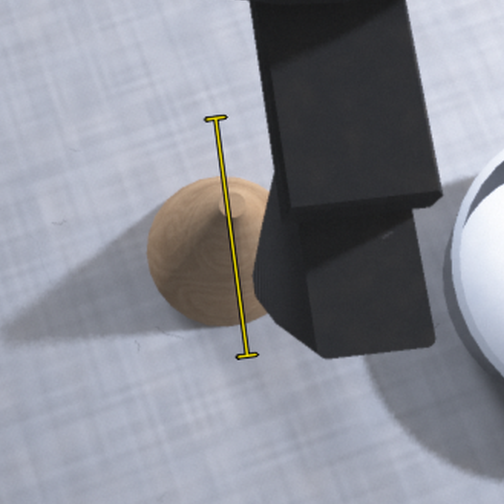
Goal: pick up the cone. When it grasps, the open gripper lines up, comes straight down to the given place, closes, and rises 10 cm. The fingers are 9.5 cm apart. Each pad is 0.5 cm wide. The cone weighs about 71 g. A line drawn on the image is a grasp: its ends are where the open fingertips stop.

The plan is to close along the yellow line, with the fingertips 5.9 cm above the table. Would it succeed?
Yes.
